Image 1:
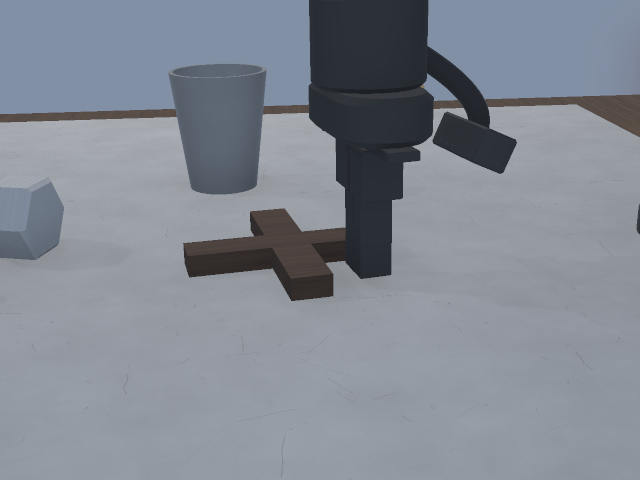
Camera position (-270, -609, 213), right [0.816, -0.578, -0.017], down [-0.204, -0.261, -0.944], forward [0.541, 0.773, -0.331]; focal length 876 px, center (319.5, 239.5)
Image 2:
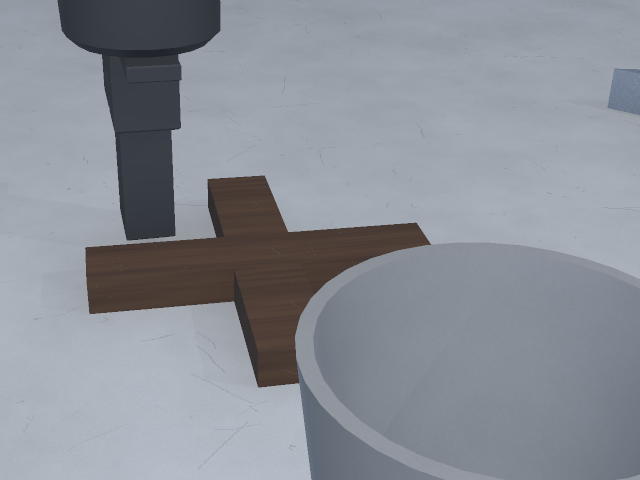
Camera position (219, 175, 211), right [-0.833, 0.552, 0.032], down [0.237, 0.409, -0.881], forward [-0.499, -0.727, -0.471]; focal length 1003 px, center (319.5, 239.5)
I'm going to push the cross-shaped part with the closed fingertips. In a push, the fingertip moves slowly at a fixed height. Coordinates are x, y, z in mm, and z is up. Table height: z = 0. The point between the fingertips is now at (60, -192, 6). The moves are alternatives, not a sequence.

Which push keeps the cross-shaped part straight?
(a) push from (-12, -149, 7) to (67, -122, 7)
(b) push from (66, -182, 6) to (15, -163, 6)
(a)

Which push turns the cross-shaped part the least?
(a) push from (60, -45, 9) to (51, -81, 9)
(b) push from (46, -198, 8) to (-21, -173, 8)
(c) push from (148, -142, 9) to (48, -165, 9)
(a)

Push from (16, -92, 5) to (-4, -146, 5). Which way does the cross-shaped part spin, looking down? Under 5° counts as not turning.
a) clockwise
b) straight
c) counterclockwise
c

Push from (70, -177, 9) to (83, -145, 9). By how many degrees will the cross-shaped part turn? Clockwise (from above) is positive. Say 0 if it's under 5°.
-22

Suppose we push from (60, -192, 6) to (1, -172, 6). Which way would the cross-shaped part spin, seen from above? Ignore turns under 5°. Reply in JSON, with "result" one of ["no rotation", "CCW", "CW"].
{"result": "CW"}

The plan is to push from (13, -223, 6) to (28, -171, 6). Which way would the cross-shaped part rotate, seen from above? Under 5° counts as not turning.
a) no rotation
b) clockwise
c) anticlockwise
a
